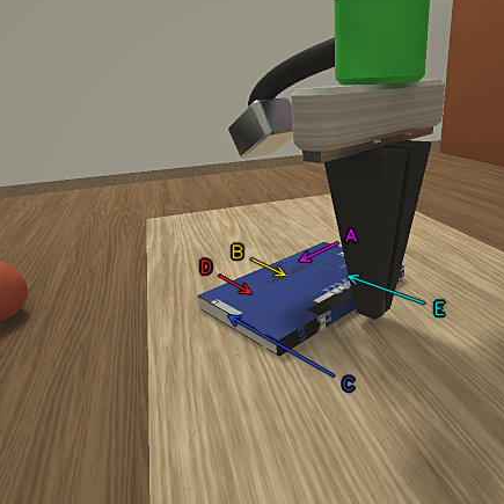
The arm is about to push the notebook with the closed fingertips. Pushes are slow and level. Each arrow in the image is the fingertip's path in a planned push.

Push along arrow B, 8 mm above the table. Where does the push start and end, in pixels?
From (251, 259) to (284, 275)

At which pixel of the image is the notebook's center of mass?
(306, 286)

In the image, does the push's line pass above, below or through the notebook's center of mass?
Through it

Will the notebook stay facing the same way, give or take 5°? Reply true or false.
true
